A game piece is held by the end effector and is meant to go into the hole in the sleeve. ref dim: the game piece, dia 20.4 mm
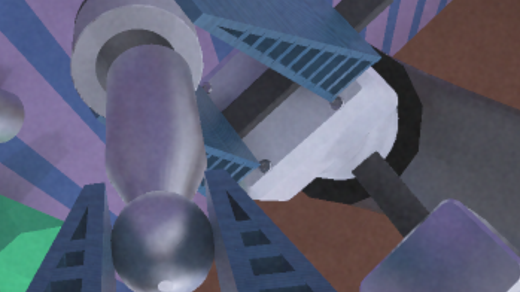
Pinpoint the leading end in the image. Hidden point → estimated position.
[149, 80]
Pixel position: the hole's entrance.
[136, 67]
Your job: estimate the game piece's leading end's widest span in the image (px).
81
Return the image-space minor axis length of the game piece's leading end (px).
68
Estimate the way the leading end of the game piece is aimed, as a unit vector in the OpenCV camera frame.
[-0.01, -0.48, 0.88]
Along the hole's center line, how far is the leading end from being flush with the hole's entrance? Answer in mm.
7.4 mm
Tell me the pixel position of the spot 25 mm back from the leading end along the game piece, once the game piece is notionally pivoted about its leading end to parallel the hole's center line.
[156, 135]
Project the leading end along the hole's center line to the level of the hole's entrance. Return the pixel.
[147, 66]
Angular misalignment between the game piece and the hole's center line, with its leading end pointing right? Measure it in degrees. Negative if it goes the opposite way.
+1.3
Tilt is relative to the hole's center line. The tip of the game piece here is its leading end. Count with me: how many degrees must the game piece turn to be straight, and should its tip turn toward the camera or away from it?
6.1 degrees, away from the camera.
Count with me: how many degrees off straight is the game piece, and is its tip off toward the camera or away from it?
6.1 degrees, toward the camera.
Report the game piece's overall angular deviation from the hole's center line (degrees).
6.2
